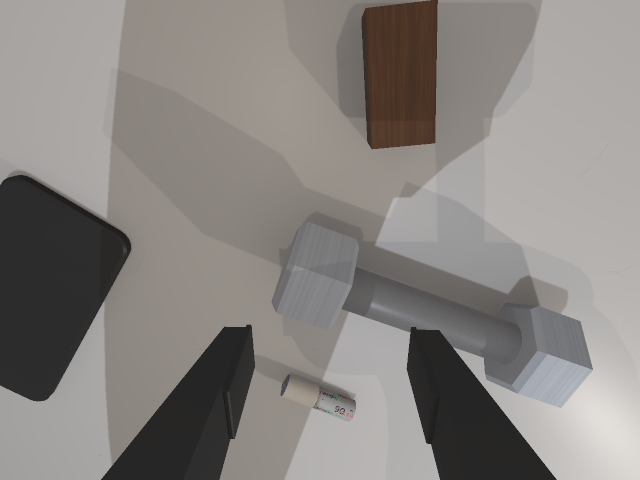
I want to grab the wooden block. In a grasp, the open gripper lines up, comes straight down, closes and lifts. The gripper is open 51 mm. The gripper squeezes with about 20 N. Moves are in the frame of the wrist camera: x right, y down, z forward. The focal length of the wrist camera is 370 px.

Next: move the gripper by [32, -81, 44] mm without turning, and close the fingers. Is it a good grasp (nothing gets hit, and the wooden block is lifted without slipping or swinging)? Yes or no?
No

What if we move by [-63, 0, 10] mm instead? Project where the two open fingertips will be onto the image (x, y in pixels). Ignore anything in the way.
[84, 337] and [225, 339]

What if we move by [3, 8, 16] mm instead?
[268, 355] and [405, 357]
